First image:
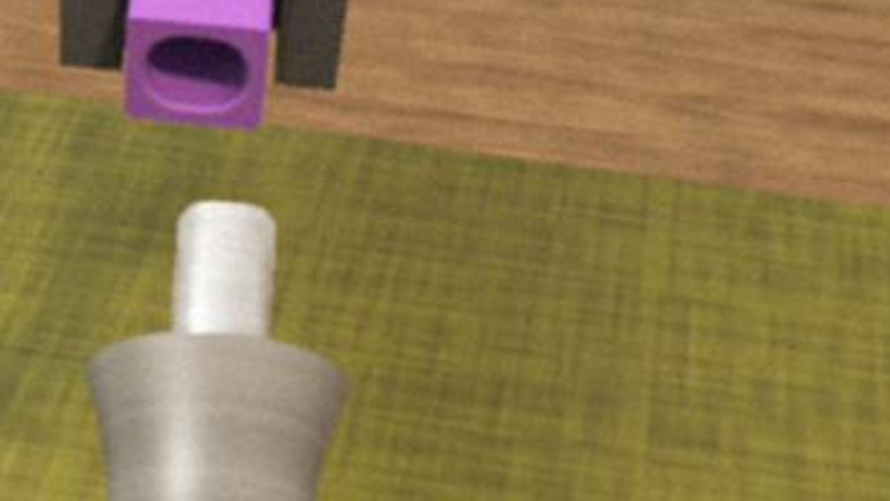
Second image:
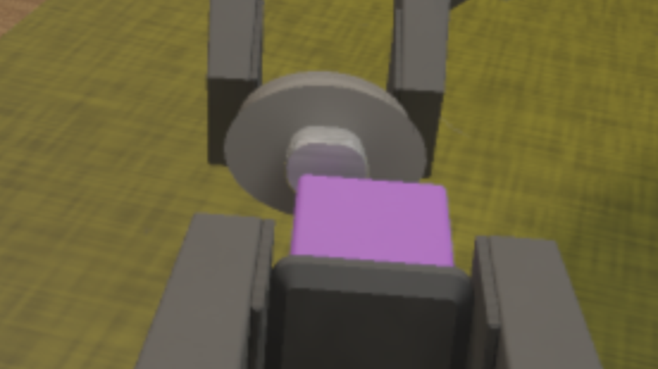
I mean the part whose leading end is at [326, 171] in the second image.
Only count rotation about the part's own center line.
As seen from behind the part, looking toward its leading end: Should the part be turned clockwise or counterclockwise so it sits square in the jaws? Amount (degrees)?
1° clockwise
